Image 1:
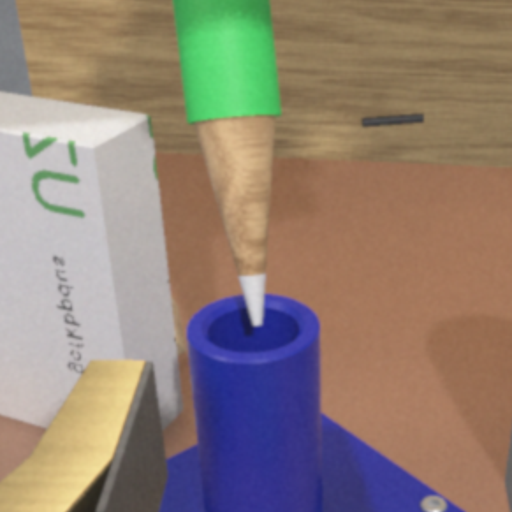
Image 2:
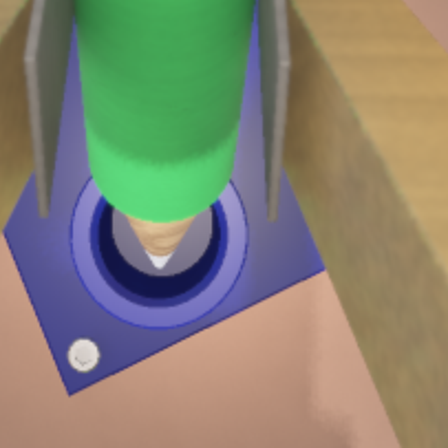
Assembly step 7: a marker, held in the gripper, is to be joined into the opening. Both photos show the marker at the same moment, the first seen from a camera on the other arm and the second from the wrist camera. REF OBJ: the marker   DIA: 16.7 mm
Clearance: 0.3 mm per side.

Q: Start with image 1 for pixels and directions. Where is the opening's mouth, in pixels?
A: (253, 324)
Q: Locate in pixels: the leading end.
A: (257, 324)
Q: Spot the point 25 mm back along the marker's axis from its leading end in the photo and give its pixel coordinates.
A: (242, 186)
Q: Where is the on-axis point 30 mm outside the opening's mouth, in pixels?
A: (244, 174)
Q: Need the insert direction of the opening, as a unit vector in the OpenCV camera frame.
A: [0.00, 0.84, 0.54]
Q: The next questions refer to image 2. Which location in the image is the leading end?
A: (159, 261)
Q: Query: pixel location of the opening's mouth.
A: (159, 234)
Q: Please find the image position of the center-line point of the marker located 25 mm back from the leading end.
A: (160, 191)
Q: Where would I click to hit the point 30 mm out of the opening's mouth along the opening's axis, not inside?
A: (155, 247)
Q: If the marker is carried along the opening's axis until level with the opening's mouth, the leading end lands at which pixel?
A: (159, 260)
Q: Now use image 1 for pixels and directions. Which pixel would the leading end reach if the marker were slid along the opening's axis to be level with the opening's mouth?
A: (258, 334)
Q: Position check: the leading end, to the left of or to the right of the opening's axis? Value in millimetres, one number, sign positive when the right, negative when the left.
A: +0.8
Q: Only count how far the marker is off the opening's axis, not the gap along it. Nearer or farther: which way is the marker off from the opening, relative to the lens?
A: Nearer
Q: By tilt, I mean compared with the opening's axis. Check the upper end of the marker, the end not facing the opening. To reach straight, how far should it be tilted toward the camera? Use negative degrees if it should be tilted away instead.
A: 23°
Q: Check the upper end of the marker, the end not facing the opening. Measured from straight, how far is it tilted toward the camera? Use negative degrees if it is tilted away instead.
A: -23°
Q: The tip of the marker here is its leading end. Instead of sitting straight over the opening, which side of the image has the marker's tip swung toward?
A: Right
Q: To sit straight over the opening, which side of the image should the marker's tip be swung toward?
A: Left
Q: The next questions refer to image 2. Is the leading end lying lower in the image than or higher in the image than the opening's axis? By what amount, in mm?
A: Lower, 3.5 mm
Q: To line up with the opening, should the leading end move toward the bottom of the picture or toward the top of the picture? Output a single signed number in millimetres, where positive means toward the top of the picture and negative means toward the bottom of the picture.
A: +3.5
